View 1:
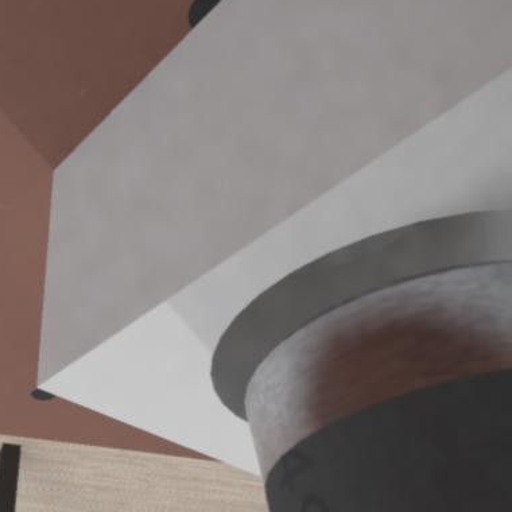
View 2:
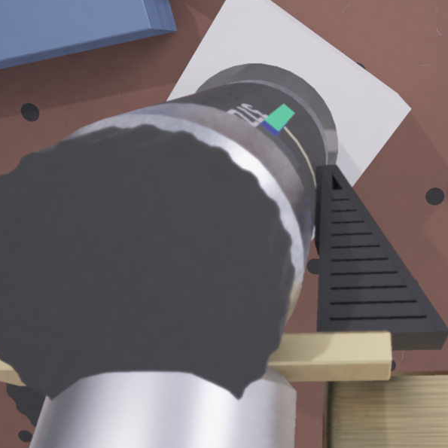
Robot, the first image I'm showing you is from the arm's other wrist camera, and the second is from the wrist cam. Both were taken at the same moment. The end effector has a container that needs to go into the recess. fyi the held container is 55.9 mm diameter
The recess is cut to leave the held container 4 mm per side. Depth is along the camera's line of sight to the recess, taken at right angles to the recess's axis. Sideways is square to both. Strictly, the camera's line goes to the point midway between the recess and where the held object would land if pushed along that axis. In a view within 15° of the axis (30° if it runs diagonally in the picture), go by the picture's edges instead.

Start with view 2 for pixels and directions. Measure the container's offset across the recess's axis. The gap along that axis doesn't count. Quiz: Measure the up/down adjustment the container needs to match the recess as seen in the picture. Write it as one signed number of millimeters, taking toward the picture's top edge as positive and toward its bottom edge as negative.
+1.8 mm
